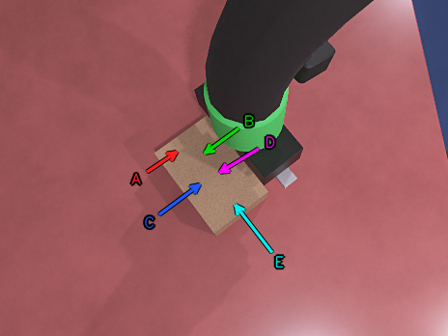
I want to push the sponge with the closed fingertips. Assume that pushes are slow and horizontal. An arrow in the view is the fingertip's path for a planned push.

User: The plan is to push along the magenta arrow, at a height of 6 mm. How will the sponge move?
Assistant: It slides along with almost no turn.

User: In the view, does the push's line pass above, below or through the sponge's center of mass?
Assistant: Through it

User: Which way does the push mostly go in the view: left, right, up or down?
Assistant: left
